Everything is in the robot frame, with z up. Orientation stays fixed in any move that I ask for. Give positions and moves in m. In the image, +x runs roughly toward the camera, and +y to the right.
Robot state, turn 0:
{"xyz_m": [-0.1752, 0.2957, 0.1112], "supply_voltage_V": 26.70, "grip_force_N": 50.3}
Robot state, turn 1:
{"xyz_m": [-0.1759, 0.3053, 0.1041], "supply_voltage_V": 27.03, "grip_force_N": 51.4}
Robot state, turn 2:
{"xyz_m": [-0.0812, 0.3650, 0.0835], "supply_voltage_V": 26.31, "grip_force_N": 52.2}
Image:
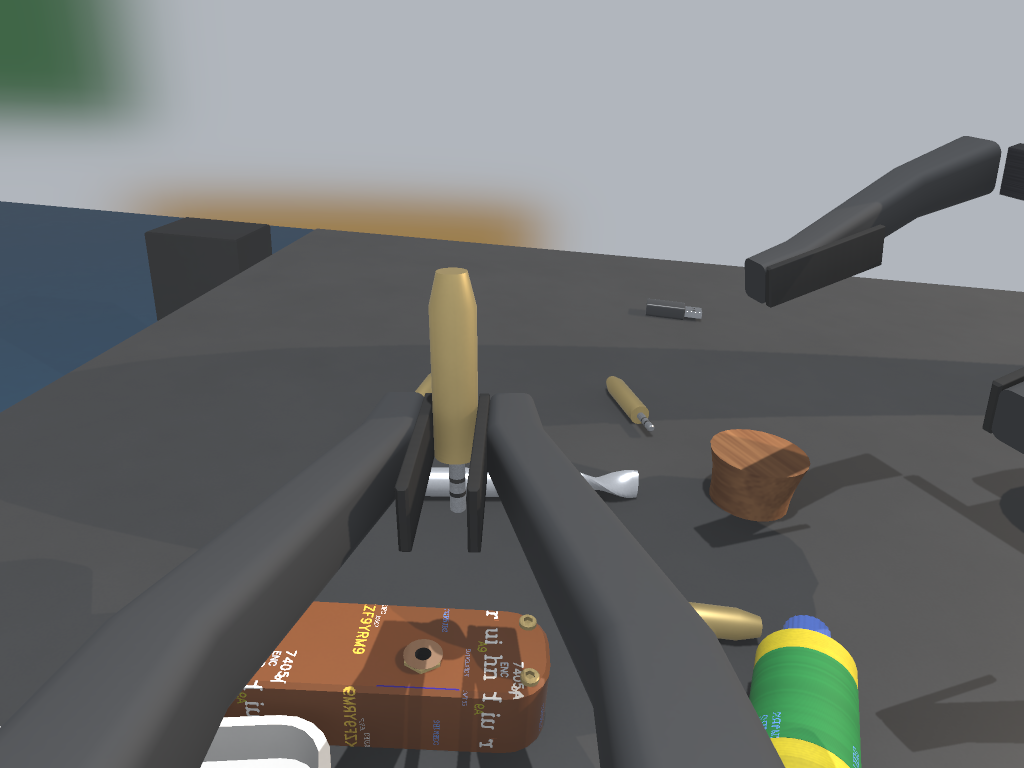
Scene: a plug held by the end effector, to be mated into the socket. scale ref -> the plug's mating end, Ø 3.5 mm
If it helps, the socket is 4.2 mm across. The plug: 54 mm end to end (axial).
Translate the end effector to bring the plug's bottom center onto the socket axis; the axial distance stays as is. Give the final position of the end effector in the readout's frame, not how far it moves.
[-0.0816, 0.3579, 0.0835]
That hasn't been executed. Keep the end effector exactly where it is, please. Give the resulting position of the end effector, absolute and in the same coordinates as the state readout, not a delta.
[-0.0812, 0.3650, 0.0835]
